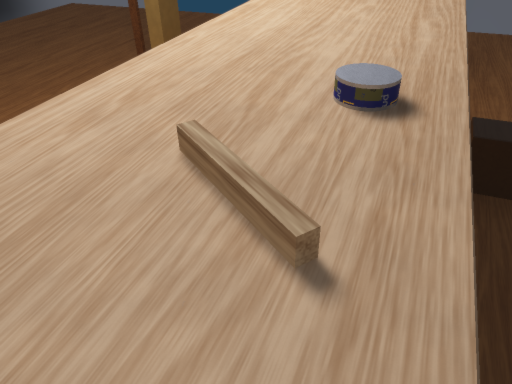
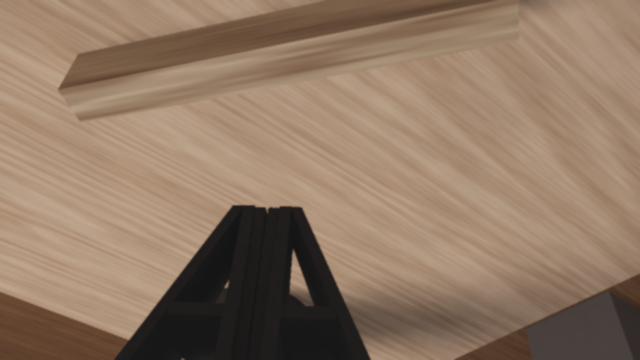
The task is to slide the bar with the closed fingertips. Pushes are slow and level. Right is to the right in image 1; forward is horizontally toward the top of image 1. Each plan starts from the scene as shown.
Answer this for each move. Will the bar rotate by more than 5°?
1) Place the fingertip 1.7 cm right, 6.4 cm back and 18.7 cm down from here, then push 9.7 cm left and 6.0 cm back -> Yes.
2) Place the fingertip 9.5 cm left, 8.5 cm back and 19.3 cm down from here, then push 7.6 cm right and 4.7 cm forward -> Yes.
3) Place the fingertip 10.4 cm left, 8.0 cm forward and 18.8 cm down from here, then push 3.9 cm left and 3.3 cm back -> Yes.
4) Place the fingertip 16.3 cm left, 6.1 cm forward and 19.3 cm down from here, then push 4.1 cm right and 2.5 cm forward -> Yes.
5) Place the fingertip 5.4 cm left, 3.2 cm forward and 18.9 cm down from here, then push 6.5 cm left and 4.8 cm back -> Yes.
